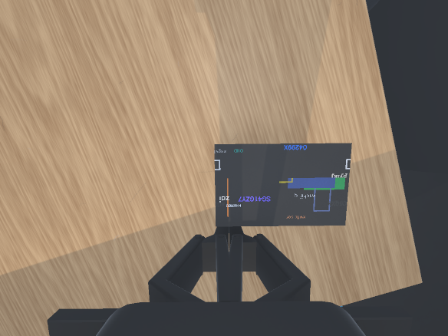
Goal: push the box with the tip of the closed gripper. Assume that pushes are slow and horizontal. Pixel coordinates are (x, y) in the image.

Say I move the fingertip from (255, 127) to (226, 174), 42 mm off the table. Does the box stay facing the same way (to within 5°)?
No.

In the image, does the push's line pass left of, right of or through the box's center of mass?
Left of it

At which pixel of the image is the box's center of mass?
(267, 177)

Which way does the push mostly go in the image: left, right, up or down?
down
